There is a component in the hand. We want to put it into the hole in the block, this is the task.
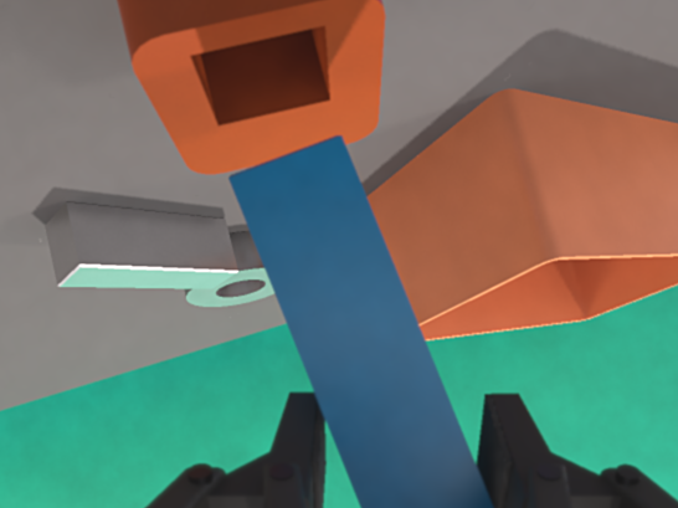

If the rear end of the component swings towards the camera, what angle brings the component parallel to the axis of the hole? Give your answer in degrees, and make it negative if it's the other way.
4
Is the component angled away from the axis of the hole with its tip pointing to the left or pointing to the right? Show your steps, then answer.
Tip at (288, 175)
50 mm back along its center line: (369, 374)
If it were straight, that would be at (341, 381)
The difference has a component of 28.6 px to the right
At about 4.38 px/mm, that's 28.6 / 4.38 = 6.5 mm
Its rear end leans asin(6.5 / 50) = 7° that way, so its tip points to the left
Final answer: Left
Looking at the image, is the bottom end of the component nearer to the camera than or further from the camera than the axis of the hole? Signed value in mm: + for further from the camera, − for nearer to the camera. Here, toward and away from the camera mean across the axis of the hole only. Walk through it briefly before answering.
Tip at (288, 175), hole at (267, 80)
Gap along the axis ≈ 23.7 mm
Pushed straight in, it lands at (265, 83)
Its miss has a component of 2.4 px further from the camera
Scale that way ≈ 2.48 px/mm
Offset = 2.4 / 2.48 = 1.0 mm
Final answer: 1.0
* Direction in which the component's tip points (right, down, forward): [-0.37, -0.93, 0.03]
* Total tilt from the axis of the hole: 9°
